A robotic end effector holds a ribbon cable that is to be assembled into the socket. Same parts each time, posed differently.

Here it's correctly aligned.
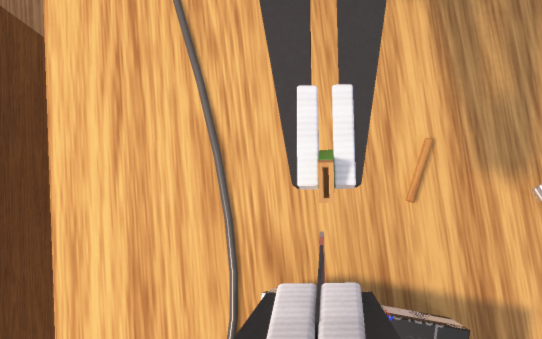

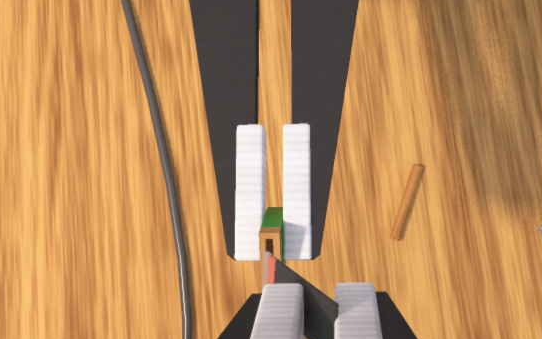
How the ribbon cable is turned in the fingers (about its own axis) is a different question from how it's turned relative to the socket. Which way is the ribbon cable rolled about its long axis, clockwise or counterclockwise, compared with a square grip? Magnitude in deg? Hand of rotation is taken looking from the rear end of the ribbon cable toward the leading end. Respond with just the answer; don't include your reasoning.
Clockwise, 5°
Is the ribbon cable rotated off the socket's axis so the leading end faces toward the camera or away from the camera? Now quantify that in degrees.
Away, 14°
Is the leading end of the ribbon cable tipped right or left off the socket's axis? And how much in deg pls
Left, 17°
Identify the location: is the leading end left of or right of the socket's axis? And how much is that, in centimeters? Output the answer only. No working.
Left, 0.04 cm
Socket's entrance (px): (270, 259)

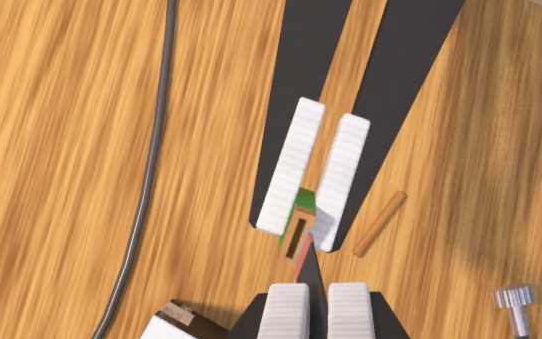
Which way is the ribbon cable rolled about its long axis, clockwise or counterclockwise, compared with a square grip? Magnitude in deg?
Clockwise, 22°
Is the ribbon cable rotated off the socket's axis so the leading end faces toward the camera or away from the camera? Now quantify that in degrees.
Toward, 2°
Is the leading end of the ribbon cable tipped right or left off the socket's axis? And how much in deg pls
Left, 4°
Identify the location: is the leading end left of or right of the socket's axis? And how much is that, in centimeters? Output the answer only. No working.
Right, 0.14 cm
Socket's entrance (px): (296, 239)

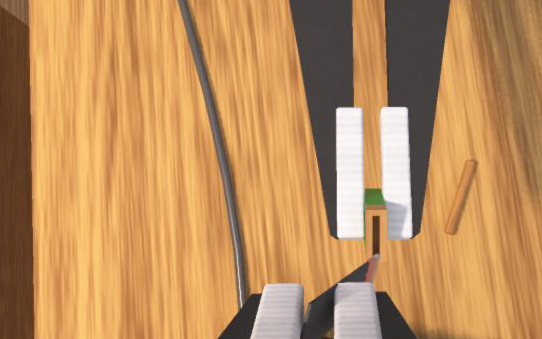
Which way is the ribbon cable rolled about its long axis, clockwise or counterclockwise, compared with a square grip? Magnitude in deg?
Clockwise, 16°
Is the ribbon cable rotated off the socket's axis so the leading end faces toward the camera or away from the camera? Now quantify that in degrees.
Away, 12°
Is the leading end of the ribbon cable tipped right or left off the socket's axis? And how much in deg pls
Right, 15°
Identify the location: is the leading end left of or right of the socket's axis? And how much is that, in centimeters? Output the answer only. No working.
Left, 0.24 cm
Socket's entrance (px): (376, 236)

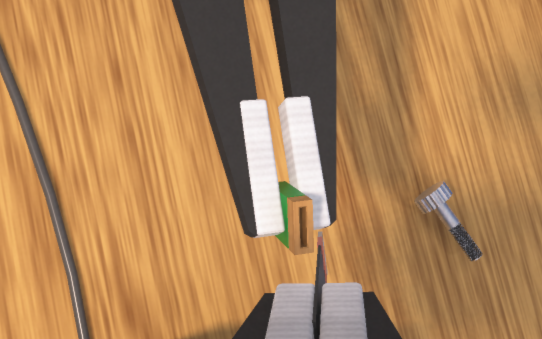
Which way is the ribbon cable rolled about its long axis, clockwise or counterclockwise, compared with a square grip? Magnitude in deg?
Counterclockwise, 6°
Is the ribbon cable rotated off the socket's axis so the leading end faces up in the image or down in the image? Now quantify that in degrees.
Up, 1°
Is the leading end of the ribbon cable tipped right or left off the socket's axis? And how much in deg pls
Right, 22°
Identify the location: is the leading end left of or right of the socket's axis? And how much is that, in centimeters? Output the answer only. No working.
0.00 cm
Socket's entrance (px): (303, 227)

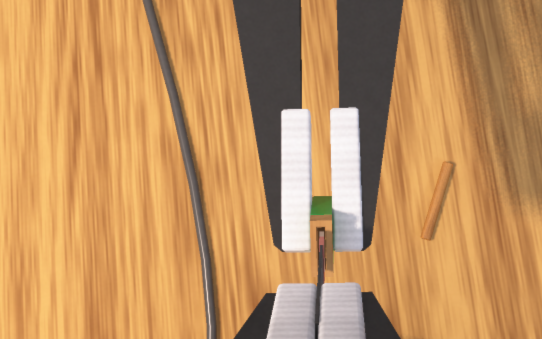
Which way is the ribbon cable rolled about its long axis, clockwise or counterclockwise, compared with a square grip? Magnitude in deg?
0°
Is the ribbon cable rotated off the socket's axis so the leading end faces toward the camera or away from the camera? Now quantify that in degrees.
0°
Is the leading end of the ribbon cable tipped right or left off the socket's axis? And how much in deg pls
0°
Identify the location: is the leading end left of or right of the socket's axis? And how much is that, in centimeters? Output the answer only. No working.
Right, 0.02 cm
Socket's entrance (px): (321, 249)

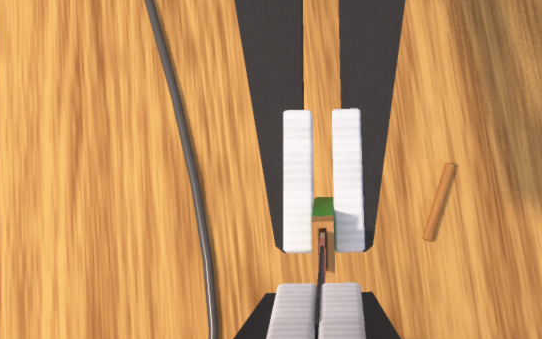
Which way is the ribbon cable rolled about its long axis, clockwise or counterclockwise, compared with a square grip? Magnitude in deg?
0°
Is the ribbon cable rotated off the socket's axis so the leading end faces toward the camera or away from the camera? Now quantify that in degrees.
0°
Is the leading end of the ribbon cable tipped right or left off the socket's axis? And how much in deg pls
0°
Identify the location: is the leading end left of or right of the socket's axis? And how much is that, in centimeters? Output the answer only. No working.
0.00 cm
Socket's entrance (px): (323, 250)

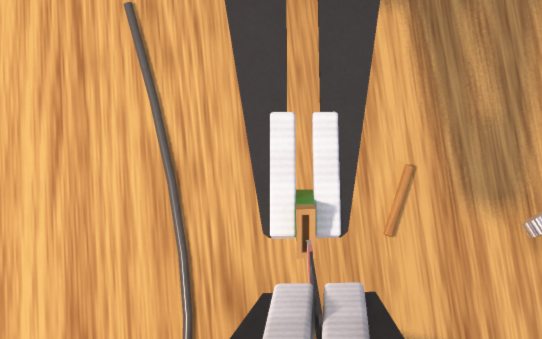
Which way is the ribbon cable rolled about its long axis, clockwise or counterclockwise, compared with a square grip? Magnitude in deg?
0°
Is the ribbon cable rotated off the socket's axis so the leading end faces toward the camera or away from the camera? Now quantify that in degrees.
Away, 3°
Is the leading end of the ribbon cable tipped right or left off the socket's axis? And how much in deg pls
Left, 1°
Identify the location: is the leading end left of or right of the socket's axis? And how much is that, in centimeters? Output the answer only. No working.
Right, 0.04 cm
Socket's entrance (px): (305, 234)
